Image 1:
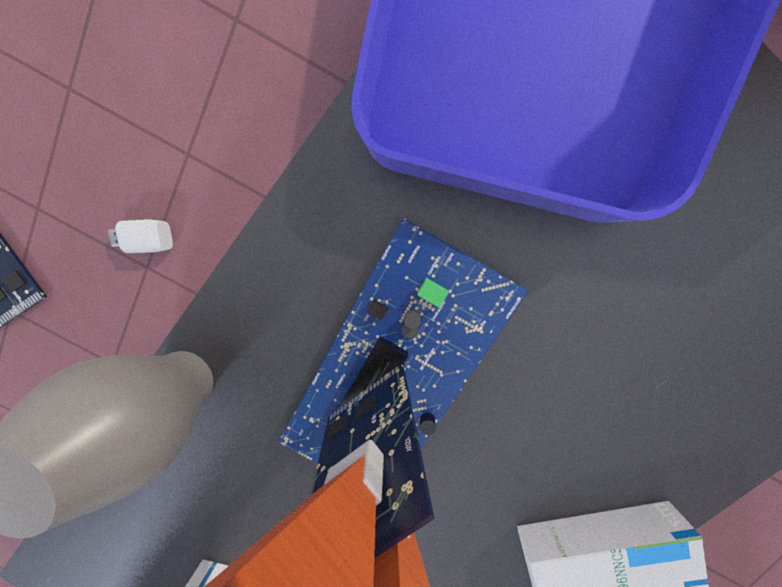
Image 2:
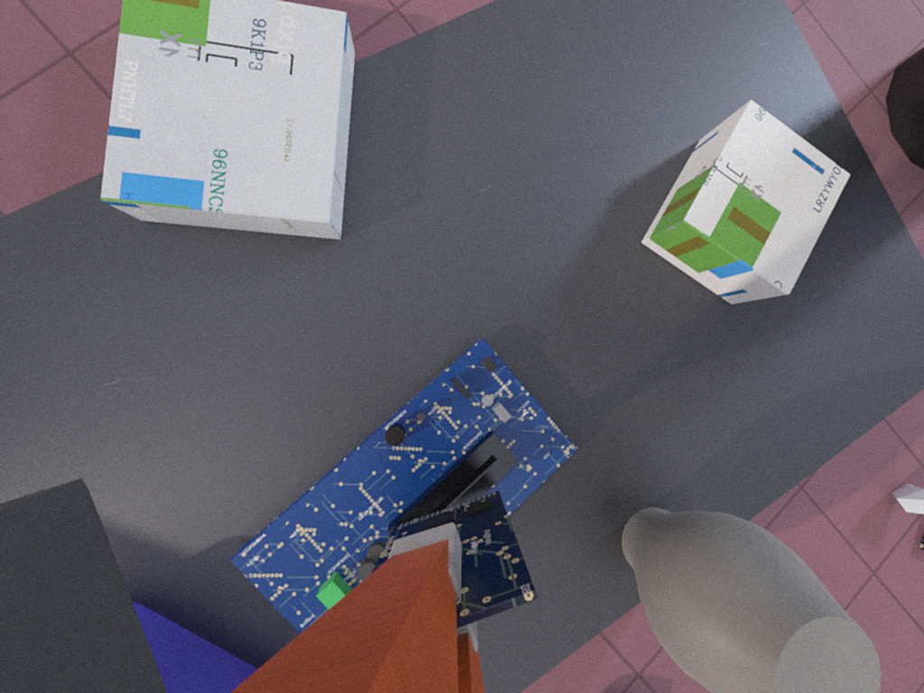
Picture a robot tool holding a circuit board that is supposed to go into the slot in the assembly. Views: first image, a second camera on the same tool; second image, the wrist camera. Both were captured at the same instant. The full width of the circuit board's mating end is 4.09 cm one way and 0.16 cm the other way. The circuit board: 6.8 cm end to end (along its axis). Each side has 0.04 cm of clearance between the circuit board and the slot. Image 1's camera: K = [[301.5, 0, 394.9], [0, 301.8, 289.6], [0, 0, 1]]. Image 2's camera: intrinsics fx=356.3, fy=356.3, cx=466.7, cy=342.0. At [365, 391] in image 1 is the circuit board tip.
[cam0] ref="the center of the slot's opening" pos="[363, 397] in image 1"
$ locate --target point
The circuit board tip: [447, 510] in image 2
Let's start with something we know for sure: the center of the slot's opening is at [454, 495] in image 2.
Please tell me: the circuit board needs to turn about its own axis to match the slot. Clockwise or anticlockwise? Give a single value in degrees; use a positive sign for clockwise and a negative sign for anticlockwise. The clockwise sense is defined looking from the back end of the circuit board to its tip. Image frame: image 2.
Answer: -23
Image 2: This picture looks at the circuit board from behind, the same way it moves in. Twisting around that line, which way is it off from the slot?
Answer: Clockwise.
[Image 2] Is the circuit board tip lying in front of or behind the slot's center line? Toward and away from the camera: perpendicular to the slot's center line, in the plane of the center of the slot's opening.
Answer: behind
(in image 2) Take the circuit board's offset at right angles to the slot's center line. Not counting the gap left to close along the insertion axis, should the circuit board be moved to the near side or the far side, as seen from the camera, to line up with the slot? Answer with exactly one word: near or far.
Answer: near
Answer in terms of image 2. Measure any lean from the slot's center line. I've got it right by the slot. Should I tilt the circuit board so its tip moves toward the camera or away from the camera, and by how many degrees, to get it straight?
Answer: Tip toward the camera, 6°
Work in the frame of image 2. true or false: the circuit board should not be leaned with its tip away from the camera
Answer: true
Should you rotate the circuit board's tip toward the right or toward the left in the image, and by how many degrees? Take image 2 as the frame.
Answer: Toward the left, 5°
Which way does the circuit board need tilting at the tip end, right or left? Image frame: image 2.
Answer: Left
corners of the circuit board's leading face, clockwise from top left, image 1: [328, 416], [401, 363], [403, 365], [331, 418]
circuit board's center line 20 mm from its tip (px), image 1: [364, 421]
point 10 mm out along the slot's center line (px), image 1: [359, 410]
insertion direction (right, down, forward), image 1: [0.07, -0.19, 0.98]
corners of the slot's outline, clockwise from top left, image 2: [411, 532], [492, 455], [496, 460], [415, 537]
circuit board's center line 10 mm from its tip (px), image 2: [446, 519]
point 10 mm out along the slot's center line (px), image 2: [457, 506]
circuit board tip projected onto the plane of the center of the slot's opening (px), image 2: [447, 507]
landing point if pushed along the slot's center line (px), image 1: [366, 388]
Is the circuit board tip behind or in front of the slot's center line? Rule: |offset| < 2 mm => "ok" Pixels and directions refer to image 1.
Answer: in front
